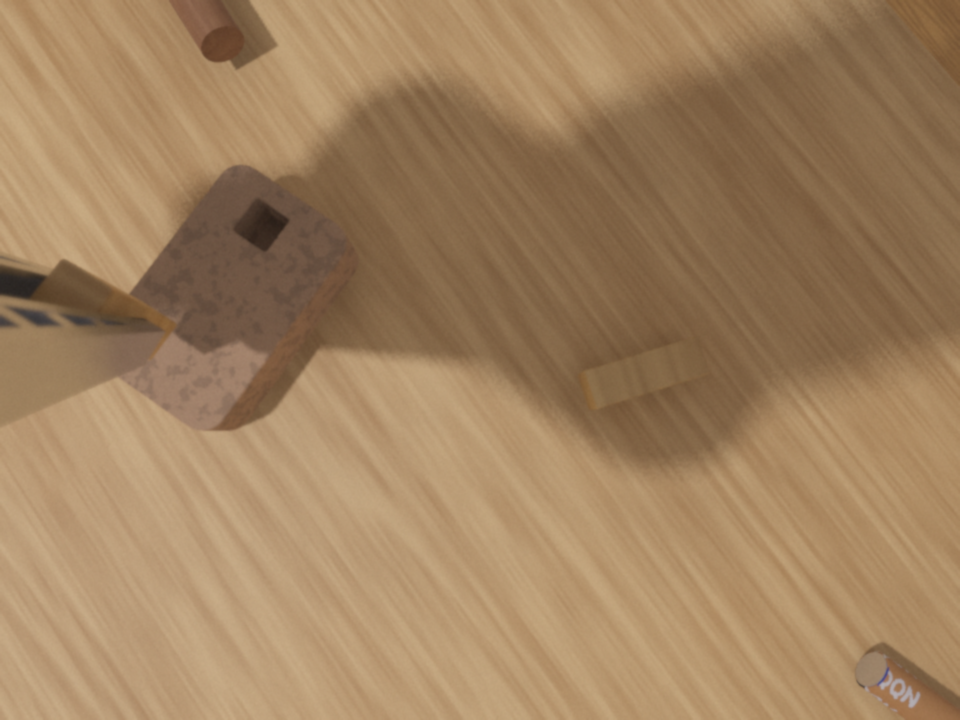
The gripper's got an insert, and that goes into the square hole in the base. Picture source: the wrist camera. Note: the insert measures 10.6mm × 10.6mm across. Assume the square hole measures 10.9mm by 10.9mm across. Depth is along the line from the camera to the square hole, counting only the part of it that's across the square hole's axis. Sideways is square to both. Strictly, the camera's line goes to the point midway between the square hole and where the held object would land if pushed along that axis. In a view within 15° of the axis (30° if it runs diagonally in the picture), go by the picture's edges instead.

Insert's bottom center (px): [144, 330]
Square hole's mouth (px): [260, 224]
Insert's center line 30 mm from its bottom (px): [75, 299]
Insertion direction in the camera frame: [-0.02, 0.11, 0.99]
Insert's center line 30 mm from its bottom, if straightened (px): [54, 301]
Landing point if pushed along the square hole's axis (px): [173, 339]
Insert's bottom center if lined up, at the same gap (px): [240, 204]

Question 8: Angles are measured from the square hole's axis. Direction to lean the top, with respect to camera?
Away from the camera.

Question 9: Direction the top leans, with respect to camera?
Toward the camera.

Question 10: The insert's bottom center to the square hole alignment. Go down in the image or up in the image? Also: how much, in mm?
Up, 36.8 mm

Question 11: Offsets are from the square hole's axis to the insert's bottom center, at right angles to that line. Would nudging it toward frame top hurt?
No

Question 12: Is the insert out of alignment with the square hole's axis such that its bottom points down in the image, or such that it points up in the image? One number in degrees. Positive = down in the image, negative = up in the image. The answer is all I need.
4.2

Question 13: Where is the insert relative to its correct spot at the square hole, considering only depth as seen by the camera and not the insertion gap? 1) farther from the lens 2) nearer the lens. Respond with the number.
1

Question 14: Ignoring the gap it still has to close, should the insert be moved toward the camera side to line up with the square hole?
Yes

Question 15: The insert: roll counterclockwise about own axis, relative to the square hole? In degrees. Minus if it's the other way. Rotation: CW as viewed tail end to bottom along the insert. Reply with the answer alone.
2.3
